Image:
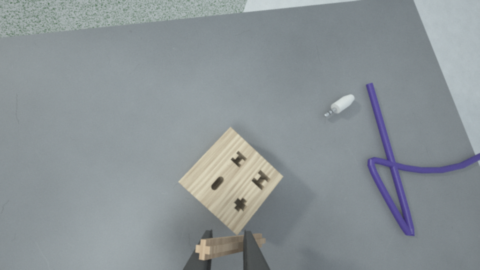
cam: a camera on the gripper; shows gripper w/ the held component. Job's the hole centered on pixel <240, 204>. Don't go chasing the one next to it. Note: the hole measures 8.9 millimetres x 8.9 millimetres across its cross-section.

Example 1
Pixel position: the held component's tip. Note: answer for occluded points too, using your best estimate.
(260, 240)

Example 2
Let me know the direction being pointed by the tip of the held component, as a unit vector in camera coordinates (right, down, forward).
[0.51, 0.32, 0.80]

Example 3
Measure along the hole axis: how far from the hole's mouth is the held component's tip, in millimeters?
4.8 mm

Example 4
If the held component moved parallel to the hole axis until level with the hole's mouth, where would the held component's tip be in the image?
(257, 237)

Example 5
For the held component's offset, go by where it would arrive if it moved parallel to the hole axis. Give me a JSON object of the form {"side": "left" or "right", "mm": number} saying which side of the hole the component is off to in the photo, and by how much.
{"side": "right", "mm": 11.5}

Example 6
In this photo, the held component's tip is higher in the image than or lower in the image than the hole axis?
Lower

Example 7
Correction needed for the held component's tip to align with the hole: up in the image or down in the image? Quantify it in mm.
Up, 21.7 mm

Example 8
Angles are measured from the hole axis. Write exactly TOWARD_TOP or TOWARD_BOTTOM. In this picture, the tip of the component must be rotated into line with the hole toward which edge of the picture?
TOWARD_TOP

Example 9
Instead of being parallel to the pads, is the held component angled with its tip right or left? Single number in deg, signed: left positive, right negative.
-33

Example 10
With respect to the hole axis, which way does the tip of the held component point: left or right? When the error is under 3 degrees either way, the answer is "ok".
Right

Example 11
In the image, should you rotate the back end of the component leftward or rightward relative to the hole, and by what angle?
Rightward, 43°

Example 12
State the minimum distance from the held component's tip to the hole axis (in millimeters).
24.5 mm
